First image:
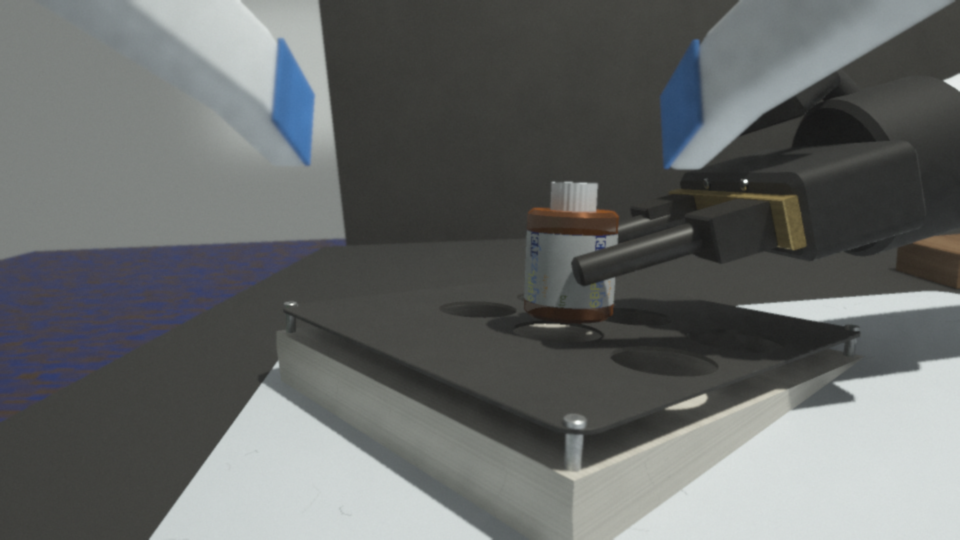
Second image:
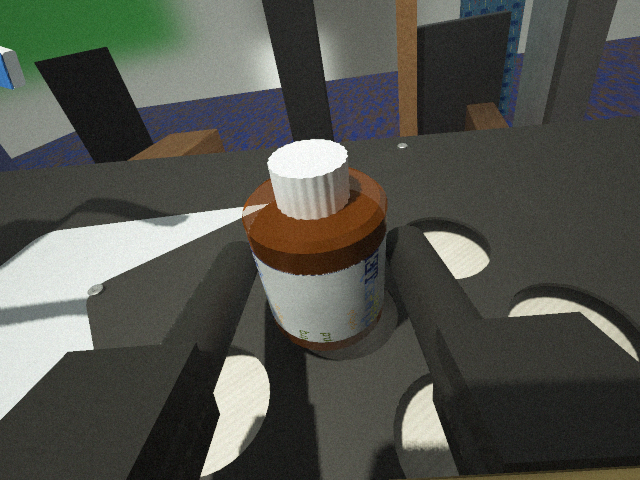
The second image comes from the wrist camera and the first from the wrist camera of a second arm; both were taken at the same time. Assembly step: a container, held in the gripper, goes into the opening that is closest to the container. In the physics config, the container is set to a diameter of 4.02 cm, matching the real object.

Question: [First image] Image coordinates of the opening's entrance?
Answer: (557, 330)
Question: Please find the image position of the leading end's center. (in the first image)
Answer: (567, 314)
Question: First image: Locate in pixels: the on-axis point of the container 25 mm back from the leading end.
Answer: (570, 260)
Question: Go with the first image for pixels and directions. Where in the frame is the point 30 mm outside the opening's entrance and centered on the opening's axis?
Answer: (560, 267)
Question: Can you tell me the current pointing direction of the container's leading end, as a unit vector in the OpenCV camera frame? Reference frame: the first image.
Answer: [-0.03, 0.99, 0.15]
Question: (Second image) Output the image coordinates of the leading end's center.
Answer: (327, 303)
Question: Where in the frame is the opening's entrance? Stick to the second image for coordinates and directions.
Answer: (343, 310)
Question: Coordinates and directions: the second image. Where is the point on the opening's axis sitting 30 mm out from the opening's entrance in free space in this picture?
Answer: (338, 256)
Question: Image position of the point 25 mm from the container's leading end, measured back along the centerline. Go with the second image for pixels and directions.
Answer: (321, 255)
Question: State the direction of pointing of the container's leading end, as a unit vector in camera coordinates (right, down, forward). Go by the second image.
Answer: [0.10, 0.74, 0.66]
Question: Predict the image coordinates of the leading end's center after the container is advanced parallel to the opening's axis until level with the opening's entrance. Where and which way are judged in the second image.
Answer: (329, 318)
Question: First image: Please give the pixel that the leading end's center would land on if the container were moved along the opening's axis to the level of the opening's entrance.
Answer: (566, 333)
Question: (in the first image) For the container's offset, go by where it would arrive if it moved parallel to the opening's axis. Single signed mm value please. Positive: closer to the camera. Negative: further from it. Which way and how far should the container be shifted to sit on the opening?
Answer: -4.6
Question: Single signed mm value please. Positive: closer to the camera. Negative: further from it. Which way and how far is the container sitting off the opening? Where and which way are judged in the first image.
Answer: 4.6
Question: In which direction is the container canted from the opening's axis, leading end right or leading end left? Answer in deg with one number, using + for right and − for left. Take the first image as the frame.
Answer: 0
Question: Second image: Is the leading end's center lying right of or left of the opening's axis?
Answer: left
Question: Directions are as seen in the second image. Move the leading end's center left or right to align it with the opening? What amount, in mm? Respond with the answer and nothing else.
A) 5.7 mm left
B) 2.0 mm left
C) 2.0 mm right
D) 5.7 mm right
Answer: D
